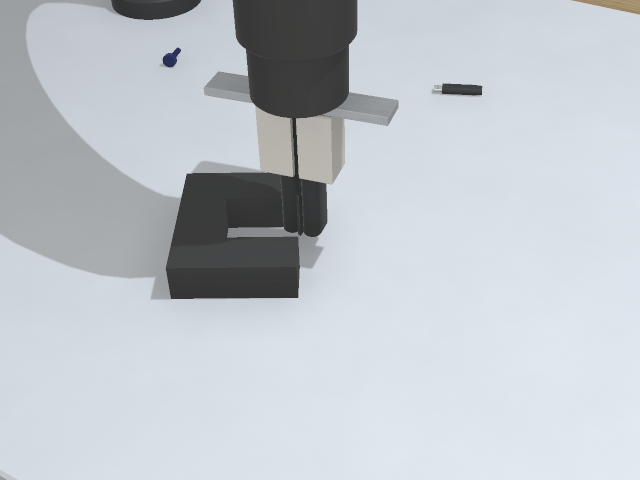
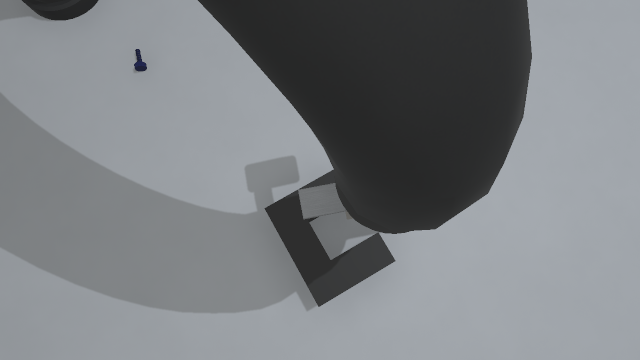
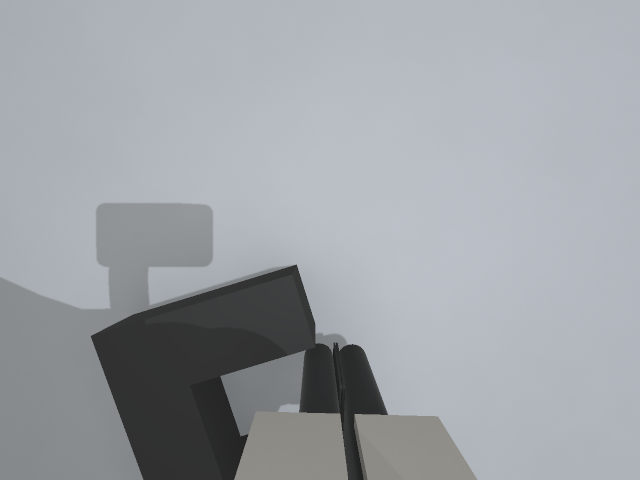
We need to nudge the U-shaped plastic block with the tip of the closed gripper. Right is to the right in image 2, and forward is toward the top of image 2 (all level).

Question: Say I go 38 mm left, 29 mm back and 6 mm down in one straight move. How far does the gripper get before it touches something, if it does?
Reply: About 42 mm
